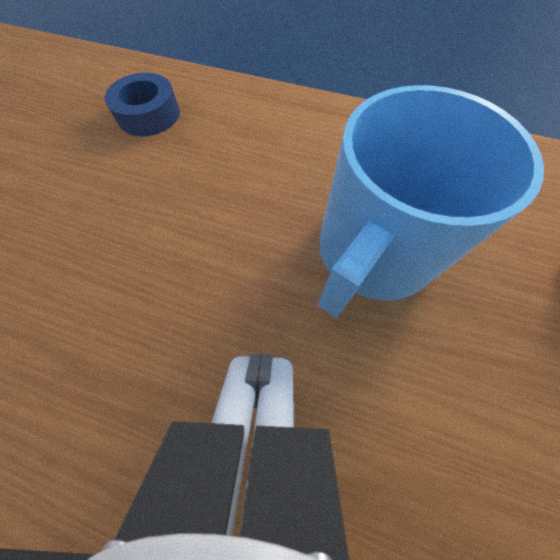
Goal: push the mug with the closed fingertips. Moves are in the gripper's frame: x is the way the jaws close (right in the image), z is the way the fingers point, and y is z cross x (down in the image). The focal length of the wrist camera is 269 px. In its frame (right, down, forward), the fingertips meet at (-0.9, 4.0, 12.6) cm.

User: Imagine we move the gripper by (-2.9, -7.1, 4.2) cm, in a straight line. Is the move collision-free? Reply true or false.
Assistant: true

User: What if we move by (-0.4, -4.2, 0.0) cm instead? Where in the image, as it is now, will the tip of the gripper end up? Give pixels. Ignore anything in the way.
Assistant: (252, 282)

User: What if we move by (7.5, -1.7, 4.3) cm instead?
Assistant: (396, 300)

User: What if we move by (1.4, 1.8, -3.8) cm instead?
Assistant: (289, 478)
